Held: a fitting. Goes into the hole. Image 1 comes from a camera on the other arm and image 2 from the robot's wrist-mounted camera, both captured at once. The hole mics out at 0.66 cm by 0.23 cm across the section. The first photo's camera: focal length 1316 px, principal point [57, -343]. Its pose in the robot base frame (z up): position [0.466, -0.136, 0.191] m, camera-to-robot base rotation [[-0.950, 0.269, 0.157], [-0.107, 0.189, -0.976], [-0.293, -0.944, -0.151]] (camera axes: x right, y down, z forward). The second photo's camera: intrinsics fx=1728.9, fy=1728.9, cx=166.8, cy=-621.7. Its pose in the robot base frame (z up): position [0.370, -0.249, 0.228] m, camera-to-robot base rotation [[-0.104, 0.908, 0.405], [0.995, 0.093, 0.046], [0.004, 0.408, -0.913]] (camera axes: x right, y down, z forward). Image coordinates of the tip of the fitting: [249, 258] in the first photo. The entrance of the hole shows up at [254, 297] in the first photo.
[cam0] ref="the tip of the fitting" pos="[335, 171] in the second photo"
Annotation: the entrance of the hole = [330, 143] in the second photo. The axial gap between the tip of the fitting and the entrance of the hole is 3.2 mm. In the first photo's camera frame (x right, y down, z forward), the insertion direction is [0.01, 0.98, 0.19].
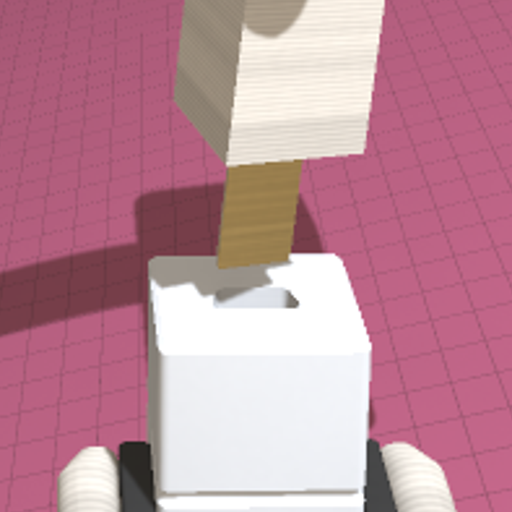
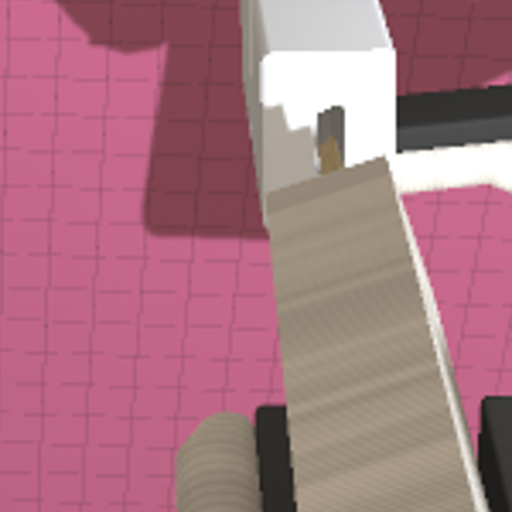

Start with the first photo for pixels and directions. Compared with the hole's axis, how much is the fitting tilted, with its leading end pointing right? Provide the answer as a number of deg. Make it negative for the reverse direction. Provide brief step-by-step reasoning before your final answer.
Leading end at [249, 258]
10 mm back along its center line: [265, 131]
If it were straight, that would be at [252, 133]
The difference has a component of 12.8 px right
At about 14.06 px/mm, that's 12.8 / 14.06 = 0.9 mm
Its tail end leans asin(0.9 / 10) = 5° that way, so its leading end points left
So: -5
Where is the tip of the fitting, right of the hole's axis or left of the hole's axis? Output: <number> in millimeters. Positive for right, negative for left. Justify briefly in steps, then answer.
Leading end at [249, 258], hole at [254, 297]
Gap along the axis ≈ 3.2 mm
Pushed straight in, it lands at [248, 298]
Its miss has a component of 6.0 px left
Scale that way ≈ 13.73 px/mm
Offset = 6.0 / 13.73 = 0.4 mm
So: -0.4
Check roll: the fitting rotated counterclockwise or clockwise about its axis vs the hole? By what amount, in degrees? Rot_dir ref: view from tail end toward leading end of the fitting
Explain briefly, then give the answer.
Across its leading end, its midline runs from [214, 263] to [284, 254]
Matched to the hole, that would run from [210, 255] to [288, 261]
So it's rolled about 18° counterclockwise
So: counterclockwise, 18 deg
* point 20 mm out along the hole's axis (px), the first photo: [260, 46]
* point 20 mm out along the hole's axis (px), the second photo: [367, 309]
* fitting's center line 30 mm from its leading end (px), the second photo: [381, 414]
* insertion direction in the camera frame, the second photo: [-0.03, -0.13, 0.99]
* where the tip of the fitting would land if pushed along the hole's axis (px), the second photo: [330, 148]
